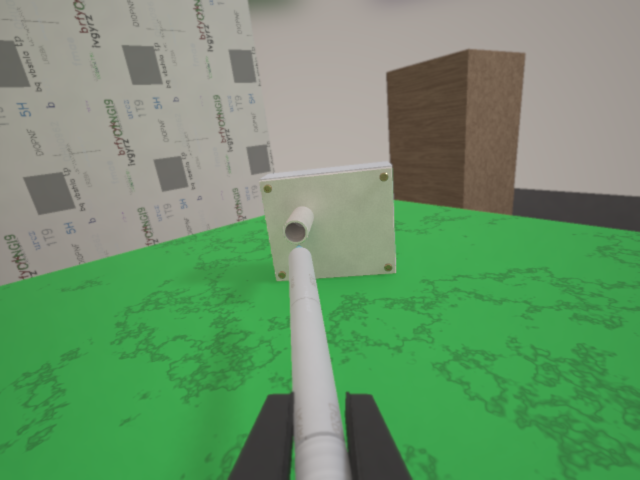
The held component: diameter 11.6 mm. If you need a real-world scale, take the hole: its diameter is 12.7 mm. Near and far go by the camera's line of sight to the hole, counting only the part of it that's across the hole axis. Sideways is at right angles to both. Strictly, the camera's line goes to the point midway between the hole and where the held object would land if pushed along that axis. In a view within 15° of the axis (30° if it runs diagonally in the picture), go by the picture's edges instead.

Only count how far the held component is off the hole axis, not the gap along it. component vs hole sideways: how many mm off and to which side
5 mm, right
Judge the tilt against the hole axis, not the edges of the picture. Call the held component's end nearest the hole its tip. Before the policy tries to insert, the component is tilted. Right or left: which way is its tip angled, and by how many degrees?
Left, 11.0 degrees
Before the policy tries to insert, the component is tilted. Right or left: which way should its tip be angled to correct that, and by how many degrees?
Right, 11.0 degrees
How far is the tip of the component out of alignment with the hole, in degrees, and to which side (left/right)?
11.0 degrees, left
